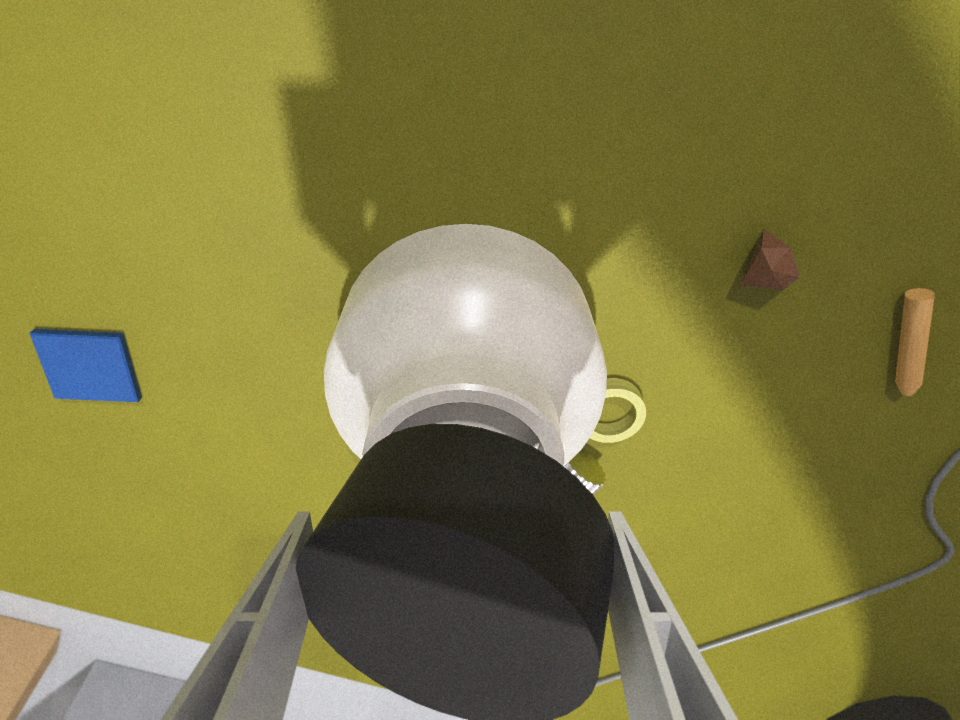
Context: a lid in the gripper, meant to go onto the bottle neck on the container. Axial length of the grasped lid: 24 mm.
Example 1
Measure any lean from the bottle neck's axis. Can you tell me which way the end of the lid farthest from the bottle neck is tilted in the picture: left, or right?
Left
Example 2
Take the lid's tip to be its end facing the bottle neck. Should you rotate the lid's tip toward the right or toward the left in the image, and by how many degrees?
Toward the left, 17°
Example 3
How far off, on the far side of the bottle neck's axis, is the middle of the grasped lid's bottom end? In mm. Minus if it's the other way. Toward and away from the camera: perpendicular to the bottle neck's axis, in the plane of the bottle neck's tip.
-10.7
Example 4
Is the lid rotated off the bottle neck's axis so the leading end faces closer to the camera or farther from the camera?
Closer
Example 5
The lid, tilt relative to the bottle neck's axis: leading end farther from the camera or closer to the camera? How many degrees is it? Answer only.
2° closer
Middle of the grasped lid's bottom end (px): [477, 530]
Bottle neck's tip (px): [463, 469]
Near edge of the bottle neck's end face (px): [464, 389]
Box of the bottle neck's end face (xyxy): [366, 389, 560, 535]
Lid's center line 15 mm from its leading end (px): [455, 589]
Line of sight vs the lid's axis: 51°
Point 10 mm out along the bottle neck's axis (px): [462, 496]
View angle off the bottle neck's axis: 43°
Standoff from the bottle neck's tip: 30.6 mm
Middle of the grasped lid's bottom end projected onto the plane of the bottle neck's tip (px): [477, 437]
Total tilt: 17°
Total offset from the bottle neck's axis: 11.3 mm
